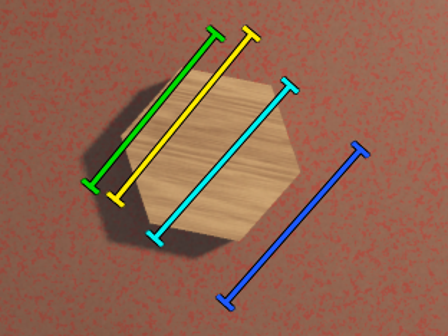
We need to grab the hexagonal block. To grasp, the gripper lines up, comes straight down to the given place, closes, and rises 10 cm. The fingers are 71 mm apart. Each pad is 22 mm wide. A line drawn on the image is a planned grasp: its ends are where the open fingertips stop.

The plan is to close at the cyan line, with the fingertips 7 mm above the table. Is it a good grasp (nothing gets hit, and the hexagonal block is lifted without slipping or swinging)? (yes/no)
yes
